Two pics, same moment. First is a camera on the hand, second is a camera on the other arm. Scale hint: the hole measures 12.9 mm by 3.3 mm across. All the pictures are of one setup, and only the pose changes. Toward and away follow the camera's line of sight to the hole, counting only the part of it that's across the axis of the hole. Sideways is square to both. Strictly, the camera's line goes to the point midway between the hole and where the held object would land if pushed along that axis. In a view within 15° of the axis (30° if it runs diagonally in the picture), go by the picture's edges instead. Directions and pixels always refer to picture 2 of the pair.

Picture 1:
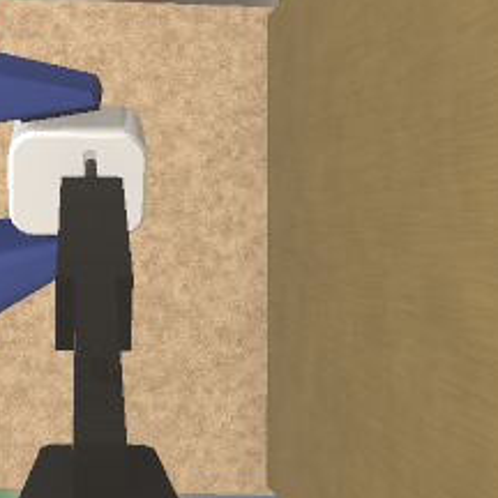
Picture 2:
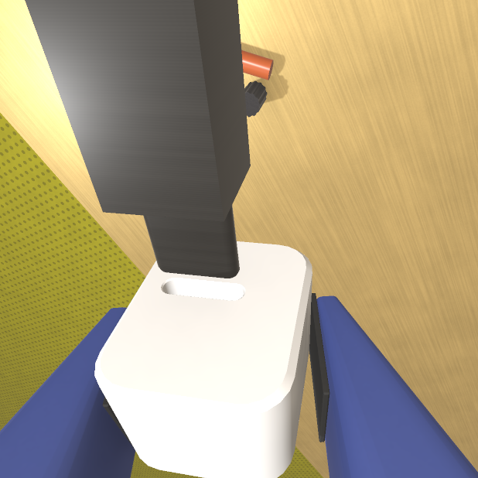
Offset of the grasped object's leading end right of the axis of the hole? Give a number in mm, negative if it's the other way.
0.0
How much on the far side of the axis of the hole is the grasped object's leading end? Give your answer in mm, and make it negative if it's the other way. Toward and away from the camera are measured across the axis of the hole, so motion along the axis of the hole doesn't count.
0.0
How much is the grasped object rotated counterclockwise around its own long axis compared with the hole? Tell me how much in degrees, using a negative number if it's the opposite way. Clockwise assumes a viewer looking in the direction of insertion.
0

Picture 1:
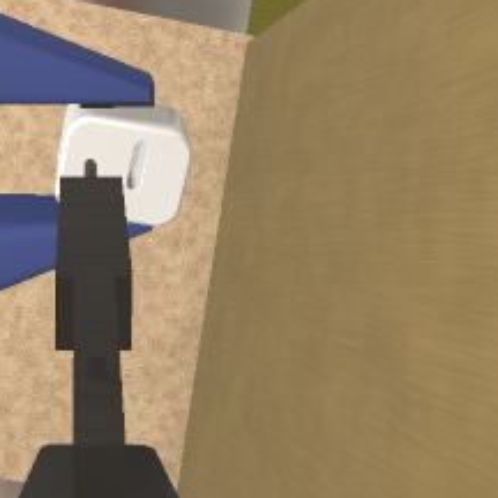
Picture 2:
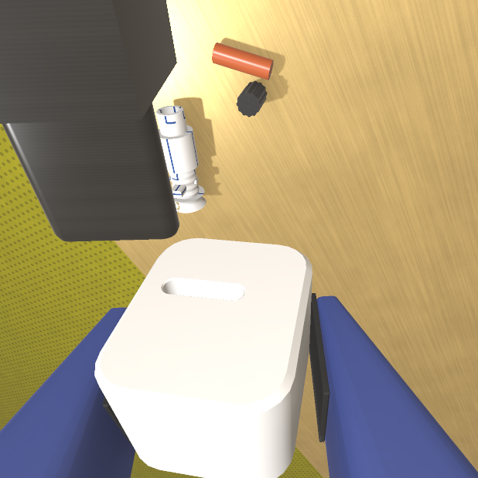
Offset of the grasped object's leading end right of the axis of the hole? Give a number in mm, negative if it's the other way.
-7.8
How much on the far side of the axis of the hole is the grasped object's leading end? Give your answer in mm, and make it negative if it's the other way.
-10.0
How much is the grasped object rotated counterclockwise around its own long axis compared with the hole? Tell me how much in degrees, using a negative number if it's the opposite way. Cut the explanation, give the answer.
10

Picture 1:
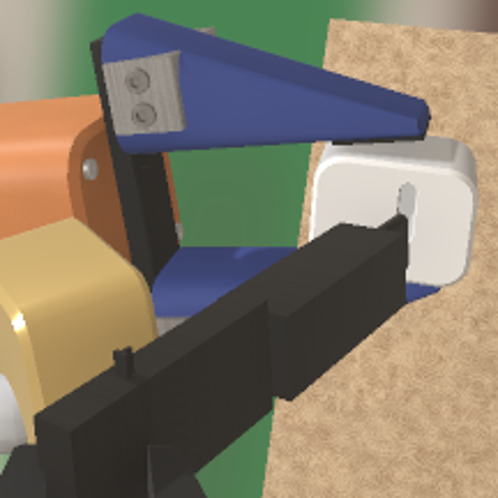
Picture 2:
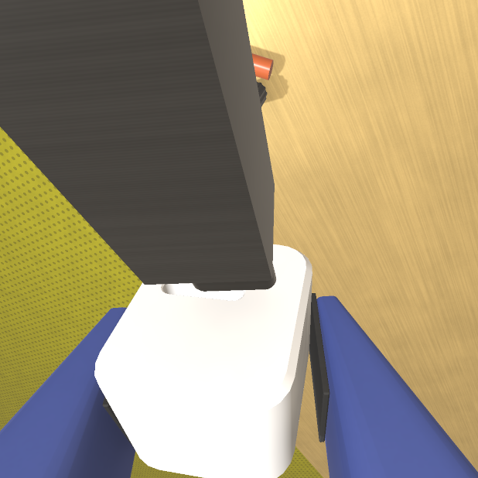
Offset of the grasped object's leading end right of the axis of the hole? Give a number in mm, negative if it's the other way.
4.9
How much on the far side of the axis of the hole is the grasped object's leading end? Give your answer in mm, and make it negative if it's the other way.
-2.1
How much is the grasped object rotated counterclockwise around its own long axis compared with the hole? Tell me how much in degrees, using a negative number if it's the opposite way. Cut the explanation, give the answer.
8

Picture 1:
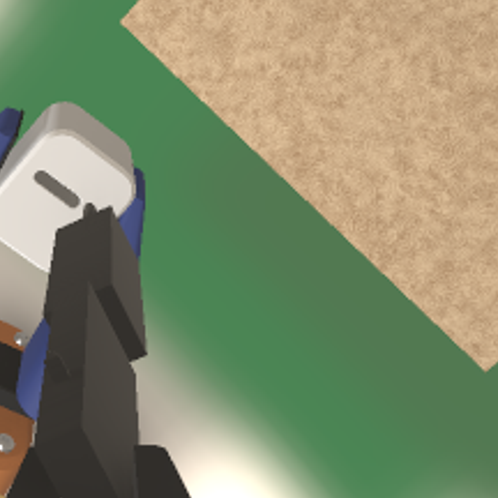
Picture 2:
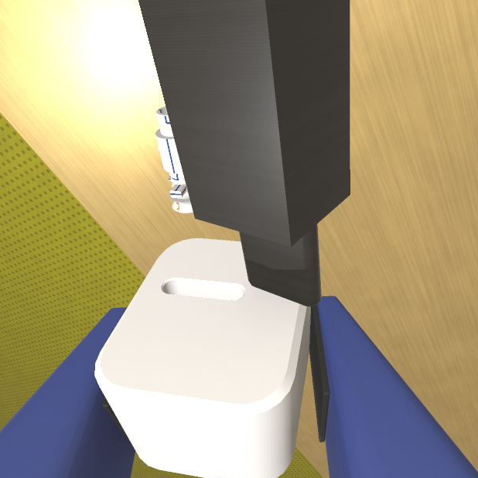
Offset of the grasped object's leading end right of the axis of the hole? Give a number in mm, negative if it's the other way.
11.8
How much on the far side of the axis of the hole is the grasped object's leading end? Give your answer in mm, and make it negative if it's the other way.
-4.4
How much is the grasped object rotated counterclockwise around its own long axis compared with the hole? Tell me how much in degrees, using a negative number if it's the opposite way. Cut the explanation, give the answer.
-25
